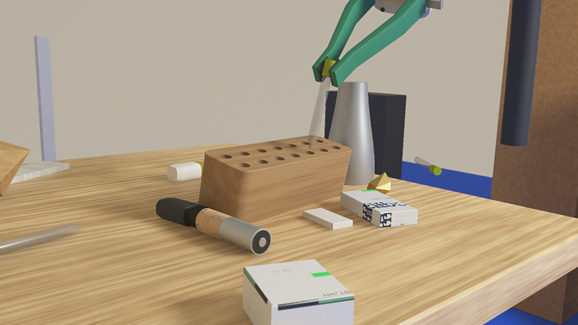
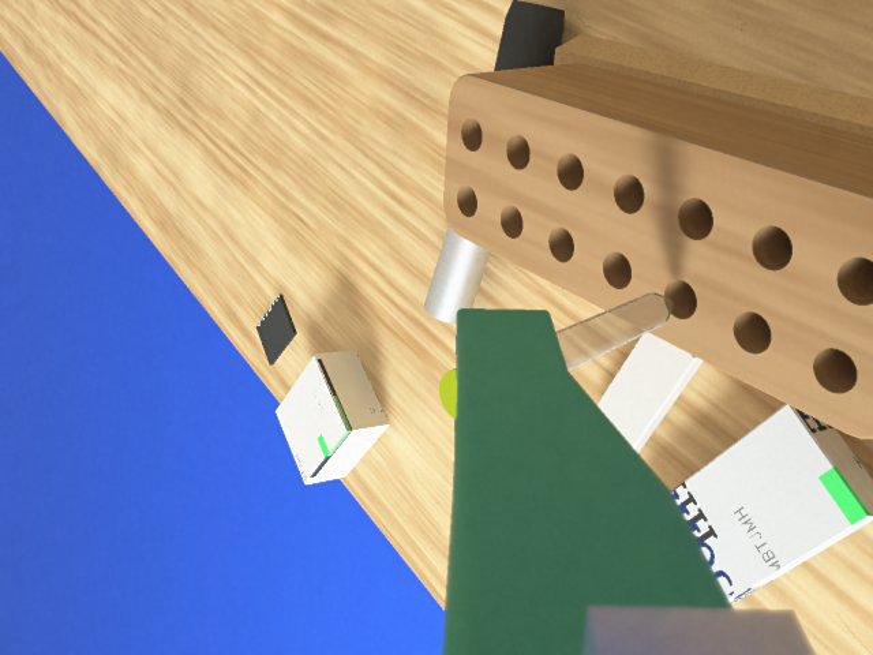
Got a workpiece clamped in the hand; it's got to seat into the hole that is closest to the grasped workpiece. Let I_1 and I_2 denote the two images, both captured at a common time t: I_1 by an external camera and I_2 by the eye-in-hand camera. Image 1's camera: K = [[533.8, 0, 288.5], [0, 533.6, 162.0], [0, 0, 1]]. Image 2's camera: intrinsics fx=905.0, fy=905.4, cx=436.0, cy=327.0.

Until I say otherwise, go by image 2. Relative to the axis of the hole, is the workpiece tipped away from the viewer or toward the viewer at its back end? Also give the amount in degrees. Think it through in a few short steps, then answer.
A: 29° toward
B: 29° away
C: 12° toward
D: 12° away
If it were straight, the workpiece would be seen about 42° from end-on
It's seen about 30° from end-on
Its back end leans 42 - 30 = 12° toward the viewer, so its tip points away from the viewer
Answer: C
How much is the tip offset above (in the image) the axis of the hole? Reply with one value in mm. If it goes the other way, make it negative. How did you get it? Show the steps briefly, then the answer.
Tip at [669, 303], hole at [680, 299]
Gap along the axis ≈ 4.1 mm
Pushed straight in, it lands at [679, 299]
Its miss has a component of 0.1 px toward the top of the picture
Scale that way ≈ 4.06 px/mm
Offset = 0.1 / 4.06 = 0.0 mm
Answer: 0.0
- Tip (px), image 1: [310, 148]
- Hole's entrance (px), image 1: [309, 152]
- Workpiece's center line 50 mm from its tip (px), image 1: [323, 93]
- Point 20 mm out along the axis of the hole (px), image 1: [313, 131]
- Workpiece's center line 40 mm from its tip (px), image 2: [579, 342]
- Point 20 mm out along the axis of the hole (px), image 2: [625, 318]
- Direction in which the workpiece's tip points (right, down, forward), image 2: [0.66, -0.23, 0.72]
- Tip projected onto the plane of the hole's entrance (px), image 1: [309, 152]
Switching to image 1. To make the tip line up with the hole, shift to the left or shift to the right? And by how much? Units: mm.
0.0 mm
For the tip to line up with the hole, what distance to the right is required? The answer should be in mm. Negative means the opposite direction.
0.0
